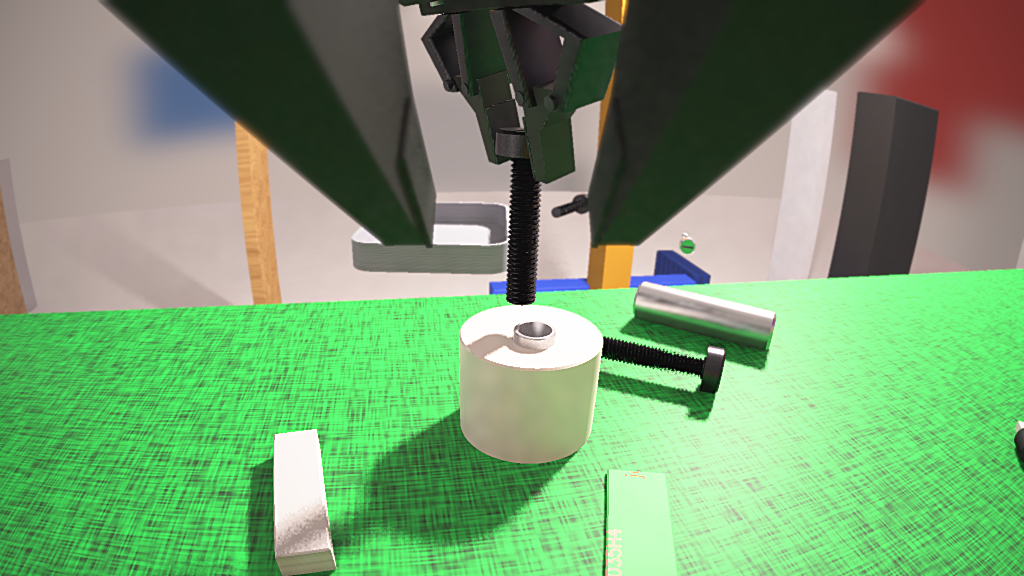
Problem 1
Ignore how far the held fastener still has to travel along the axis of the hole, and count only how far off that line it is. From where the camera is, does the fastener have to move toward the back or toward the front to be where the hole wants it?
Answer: front
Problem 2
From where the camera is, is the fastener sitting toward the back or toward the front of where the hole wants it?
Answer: back
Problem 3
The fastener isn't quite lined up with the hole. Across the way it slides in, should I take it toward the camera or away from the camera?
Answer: toward
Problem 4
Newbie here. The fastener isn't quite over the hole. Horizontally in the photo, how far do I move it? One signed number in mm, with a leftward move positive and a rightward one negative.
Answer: -6 mm
